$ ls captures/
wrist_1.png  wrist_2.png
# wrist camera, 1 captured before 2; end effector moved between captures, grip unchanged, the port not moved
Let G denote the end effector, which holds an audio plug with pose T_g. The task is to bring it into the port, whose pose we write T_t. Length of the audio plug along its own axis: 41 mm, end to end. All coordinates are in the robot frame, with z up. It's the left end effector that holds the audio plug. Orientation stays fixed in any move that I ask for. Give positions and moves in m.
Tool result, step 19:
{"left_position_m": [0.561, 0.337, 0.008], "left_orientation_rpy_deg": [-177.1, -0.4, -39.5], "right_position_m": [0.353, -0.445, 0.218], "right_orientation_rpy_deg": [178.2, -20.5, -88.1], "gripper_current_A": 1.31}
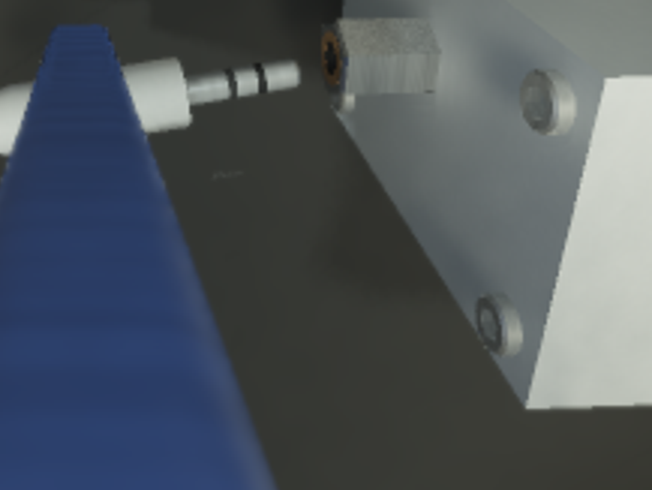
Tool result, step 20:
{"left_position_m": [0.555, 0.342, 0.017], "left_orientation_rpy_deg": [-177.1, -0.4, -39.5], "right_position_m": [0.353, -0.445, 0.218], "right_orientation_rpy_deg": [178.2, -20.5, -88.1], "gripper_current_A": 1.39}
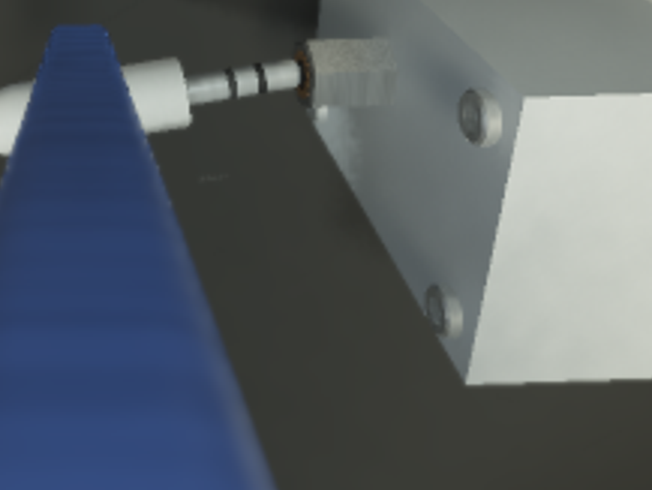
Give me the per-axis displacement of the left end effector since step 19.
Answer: [-0.006, 0.005, 0.009]
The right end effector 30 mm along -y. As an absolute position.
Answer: [0.353, -0.475, 0.218]
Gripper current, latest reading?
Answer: 1.39 A
